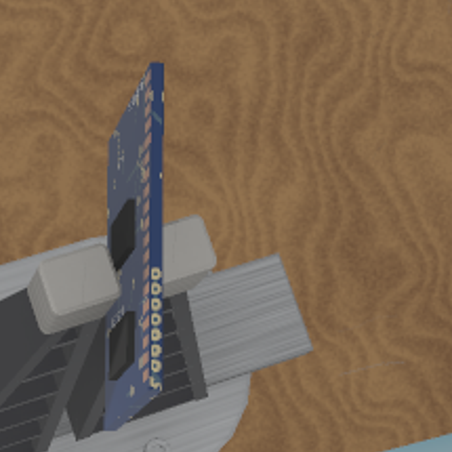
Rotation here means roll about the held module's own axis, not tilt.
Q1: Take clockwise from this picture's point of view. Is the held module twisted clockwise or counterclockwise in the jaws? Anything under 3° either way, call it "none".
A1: Clockwise

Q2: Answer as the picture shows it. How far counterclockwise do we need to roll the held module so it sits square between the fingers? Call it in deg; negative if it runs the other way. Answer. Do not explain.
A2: 19.4
